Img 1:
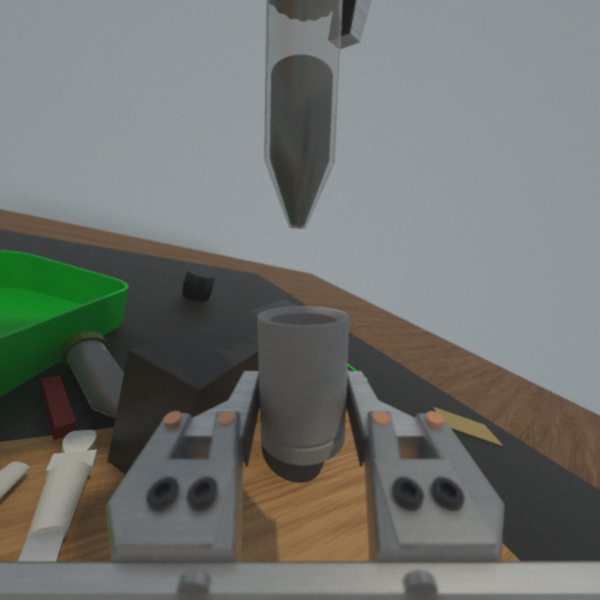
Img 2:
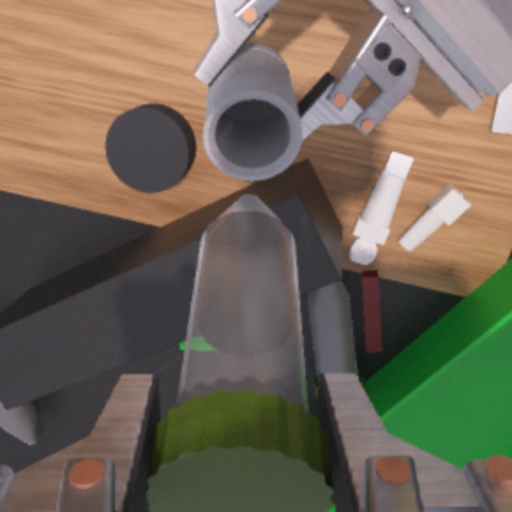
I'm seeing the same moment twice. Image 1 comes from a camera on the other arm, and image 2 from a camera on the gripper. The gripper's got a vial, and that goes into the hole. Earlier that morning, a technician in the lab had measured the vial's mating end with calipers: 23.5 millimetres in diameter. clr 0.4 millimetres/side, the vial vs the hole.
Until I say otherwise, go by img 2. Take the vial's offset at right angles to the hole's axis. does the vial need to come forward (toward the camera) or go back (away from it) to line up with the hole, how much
forward, 4.7 mm

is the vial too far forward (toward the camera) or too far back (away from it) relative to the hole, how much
too far back, 4.7 mm

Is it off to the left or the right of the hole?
left

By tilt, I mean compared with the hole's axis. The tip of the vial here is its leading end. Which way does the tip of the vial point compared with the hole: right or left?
Right

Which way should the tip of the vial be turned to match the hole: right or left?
Left

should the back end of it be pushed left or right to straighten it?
right
